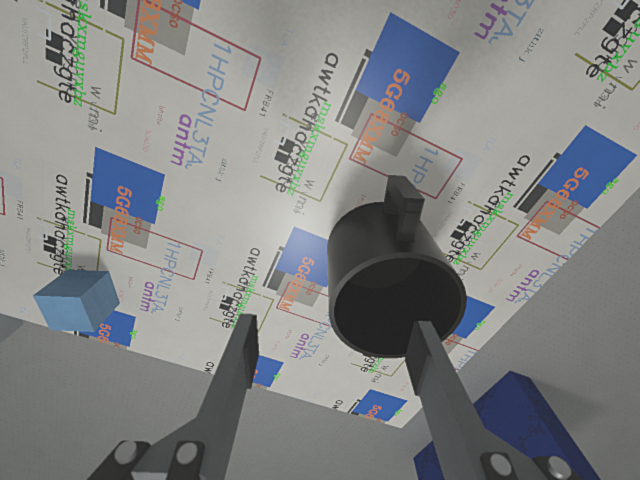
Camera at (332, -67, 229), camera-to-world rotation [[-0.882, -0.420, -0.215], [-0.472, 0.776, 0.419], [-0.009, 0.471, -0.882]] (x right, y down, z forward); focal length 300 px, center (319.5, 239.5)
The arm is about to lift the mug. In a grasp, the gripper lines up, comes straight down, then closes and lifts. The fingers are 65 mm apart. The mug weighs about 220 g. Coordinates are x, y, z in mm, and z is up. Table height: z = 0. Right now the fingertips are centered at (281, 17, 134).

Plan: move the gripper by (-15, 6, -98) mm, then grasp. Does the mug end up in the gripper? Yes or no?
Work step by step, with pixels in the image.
Open fingertips: (299, 246) and (387, 250)
Their height above the table: 36 mm
Way in: clear.
The fingers overlap it by 44 mm from their tips.
Width at the pads: 16 mm
Once gripped, the pads press on it about 5° from head-on.
Weight: about 220 g
Center of mass: (384, 263), 38 mm horizontally from the middle of where it's gripped
The pads can hold that.
Answer: Yes

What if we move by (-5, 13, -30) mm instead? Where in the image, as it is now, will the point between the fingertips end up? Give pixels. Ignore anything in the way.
(328, 313)

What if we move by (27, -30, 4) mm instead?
(310, 266)
